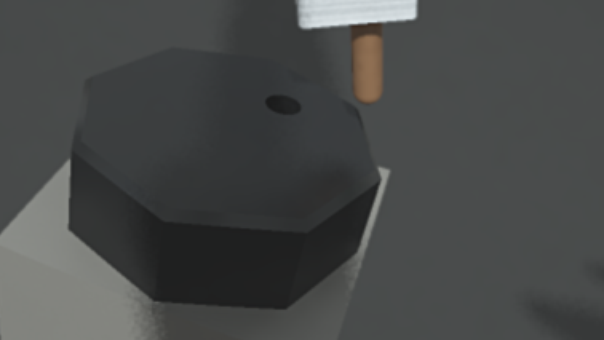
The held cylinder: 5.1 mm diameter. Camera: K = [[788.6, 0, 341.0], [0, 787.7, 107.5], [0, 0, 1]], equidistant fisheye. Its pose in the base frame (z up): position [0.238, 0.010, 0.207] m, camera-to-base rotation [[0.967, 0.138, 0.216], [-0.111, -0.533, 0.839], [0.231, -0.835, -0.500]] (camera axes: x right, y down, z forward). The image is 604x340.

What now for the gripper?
Tilt the held cylinder's top 15° right and 4° farther from the camera, pivoting on its tip. Shift the held cylinder 14.2 mm left and 4.9 mm farther from the camera. Then slide it straight in.

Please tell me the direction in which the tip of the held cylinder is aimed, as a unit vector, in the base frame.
[0.26, 0.01, -0.96]

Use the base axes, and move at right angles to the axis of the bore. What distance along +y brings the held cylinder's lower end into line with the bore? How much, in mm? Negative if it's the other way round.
7.9

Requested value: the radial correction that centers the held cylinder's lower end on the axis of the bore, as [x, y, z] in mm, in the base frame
[-12.7, 7.9, 0.0]
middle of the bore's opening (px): [283, 104]
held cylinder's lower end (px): [367, 101]
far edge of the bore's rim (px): [286, 95]
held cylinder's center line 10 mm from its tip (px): [366, 50]
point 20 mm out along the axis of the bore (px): [306, 5]
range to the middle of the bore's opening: 14.2 cm
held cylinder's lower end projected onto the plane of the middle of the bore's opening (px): [356, 138]
